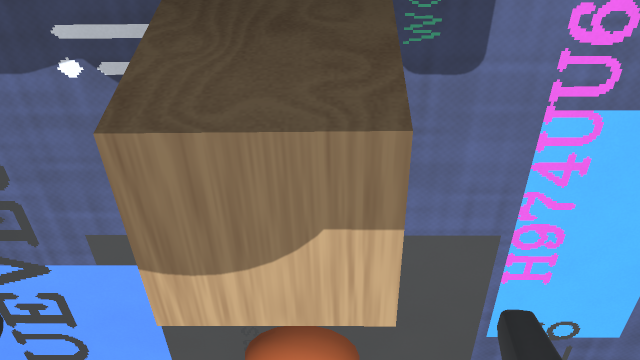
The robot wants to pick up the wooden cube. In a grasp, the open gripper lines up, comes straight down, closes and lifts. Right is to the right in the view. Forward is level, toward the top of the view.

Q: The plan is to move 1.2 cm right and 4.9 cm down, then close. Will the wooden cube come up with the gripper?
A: Yes
